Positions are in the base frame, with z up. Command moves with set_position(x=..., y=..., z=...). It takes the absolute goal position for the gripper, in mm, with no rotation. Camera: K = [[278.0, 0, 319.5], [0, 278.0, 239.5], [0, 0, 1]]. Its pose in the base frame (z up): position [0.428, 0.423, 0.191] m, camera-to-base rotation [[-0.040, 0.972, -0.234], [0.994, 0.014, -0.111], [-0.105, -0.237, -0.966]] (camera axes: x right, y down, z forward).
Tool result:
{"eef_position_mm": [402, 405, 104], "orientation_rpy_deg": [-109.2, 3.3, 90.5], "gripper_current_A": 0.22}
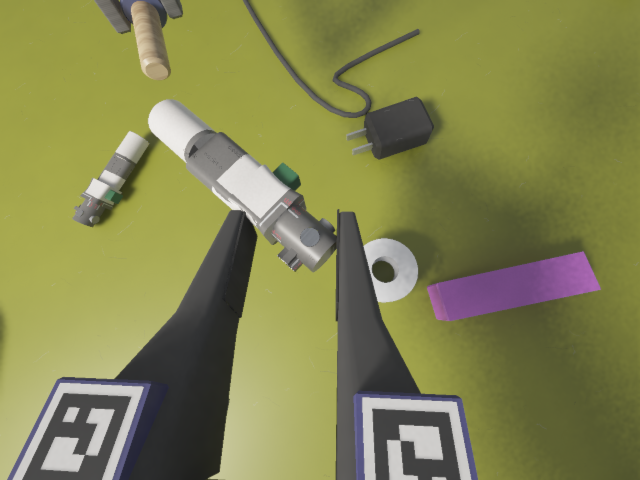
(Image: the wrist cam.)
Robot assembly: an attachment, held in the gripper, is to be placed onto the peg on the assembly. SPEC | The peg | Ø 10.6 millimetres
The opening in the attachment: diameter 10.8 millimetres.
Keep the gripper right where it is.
set_position(x=402, y=405, z=104)
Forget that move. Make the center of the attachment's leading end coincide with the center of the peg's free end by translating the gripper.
set_position(x=378, y=395, z=102)
